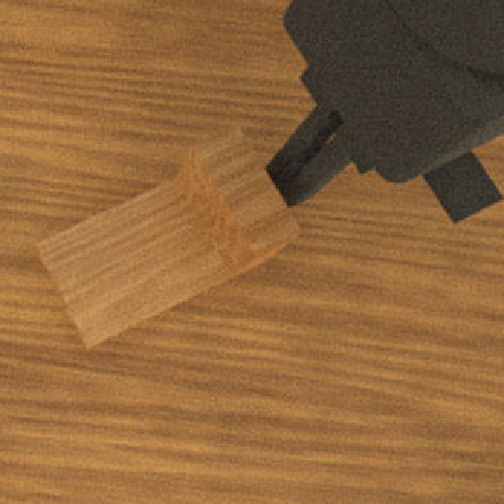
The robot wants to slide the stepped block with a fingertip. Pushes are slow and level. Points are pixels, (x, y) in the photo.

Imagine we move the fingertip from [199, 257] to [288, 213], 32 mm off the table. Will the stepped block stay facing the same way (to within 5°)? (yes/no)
no
